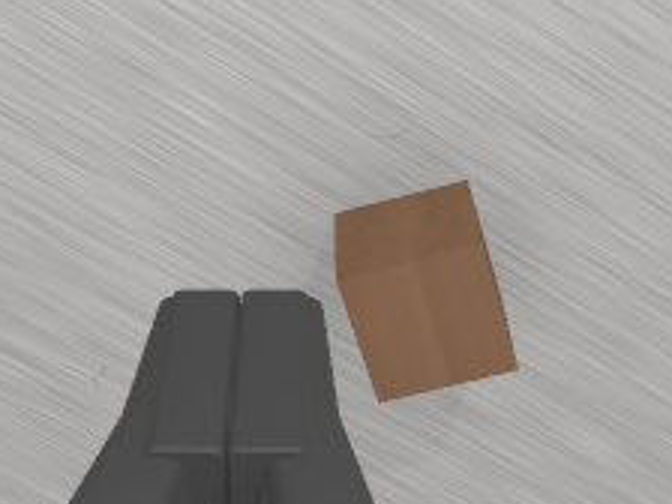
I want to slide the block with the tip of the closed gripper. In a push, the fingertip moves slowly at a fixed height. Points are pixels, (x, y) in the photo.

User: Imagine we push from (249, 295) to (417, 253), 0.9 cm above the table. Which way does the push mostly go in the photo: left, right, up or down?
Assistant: right

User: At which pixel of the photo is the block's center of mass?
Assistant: (423, 289)

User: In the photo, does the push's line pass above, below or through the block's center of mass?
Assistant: Above it

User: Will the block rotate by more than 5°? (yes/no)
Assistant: yes
